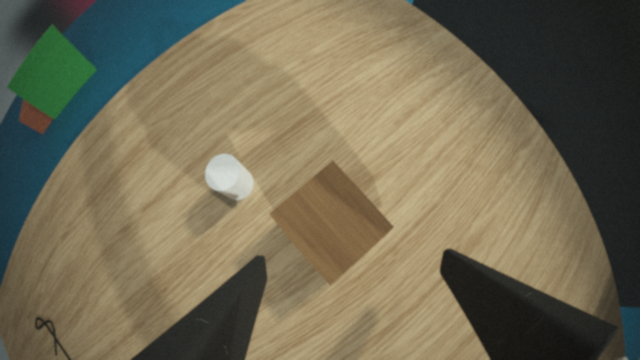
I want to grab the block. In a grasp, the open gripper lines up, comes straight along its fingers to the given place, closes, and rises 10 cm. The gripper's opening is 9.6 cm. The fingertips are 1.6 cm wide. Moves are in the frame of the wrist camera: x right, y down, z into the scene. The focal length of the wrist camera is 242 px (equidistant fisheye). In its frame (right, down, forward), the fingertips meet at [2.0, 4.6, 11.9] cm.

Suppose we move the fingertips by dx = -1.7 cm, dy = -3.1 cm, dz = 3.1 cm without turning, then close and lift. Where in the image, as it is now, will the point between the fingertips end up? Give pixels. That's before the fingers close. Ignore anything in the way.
[325, 204]

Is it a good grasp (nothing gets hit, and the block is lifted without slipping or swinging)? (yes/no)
yes

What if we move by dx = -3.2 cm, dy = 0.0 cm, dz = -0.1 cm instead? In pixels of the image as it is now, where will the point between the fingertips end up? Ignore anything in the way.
[296, 268]

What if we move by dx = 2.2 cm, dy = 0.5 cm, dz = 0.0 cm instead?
[397, 274]

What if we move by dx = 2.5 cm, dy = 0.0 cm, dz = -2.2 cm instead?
[419, 281]

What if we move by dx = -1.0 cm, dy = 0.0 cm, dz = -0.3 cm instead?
[340, 270]

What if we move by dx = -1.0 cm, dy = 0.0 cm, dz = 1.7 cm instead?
[337, 258]
